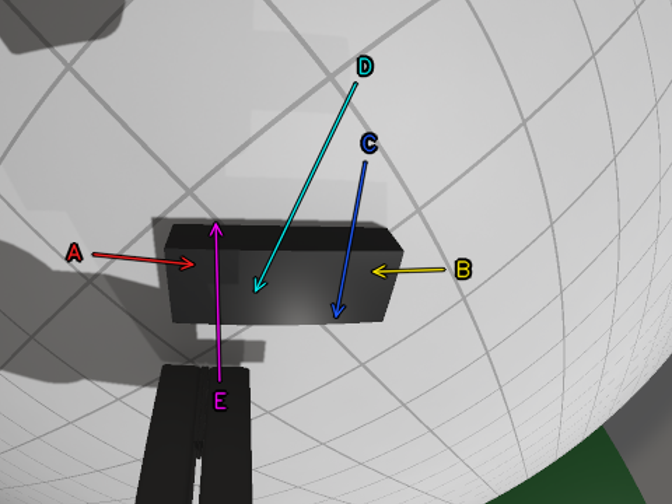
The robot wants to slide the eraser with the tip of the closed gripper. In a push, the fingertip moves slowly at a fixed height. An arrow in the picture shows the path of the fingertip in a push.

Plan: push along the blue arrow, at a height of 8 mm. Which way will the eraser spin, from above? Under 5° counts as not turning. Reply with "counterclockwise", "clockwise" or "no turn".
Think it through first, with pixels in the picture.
The push goes from (365, 162) to (336, 316).
In the picture, it goes mostly down.
The center of mass is at (283, 276).
The push's line passes right of the center of mass.
Pushing down, right of the center of mass, turns it clockwise.
Answer: clockwise
